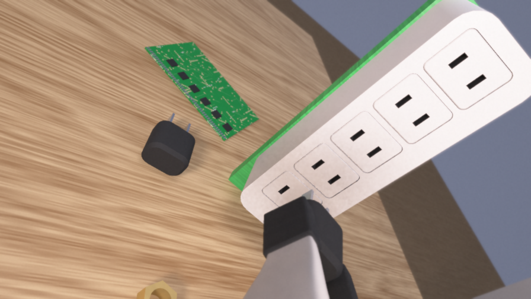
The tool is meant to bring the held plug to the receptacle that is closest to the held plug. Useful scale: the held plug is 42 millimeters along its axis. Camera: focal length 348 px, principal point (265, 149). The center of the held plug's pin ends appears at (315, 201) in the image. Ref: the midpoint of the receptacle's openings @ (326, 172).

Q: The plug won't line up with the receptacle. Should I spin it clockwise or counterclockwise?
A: Spin it 7° counterclockwise.
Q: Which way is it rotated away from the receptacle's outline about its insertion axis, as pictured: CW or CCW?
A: CW
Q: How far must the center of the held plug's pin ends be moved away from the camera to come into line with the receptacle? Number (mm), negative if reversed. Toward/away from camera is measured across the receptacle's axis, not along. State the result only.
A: -3.6
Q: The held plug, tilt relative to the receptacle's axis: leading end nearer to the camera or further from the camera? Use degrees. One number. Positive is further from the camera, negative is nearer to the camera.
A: 4
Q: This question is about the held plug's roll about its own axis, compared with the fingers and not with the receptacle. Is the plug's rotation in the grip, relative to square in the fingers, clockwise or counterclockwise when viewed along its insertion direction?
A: Counterclockwise
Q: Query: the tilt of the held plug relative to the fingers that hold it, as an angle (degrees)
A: 12°
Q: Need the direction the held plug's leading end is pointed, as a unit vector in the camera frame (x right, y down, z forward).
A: [0.20, -0.44, 0.87]
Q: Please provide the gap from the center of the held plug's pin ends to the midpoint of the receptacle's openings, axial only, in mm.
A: 21.8 mm
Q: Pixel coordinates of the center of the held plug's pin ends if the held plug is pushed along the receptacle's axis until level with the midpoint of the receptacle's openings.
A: (319, 176)
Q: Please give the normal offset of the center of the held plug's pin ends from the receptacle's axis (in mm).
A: 4.9 mm
